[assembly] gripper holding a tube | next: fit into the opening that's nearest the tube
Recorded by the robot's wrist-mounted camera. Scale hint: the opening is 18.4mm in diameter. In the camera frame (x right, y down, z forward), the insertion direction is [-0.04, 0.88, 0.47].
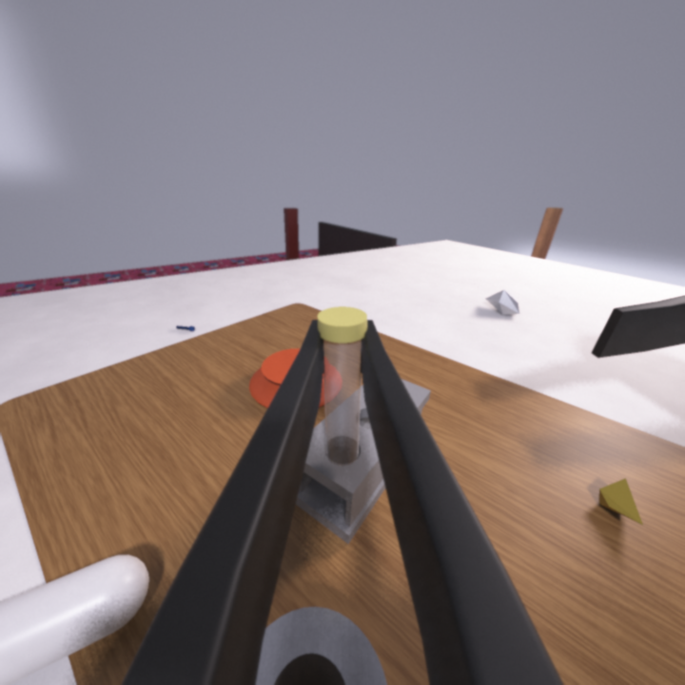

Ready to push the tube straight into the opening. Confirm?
Not yet. Tilt the tube's upper end 2° to the right, pivoting on its tip. Shift the tube 9.0 mm further from the camera. Then slide it straight in.
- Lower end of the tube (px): (342, 454)
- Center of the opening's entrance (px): (342, 449)
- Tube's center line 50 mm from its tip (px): (342, 365)
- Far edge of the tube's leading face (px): (343, 443)
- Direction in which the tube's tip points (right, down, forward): [0.00, 0.88, 0.48]
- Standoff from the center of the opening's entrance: 6.5 mm
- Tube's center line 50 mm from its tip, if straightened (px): (347, 365)
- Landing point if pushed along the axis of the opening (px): (341, 463)
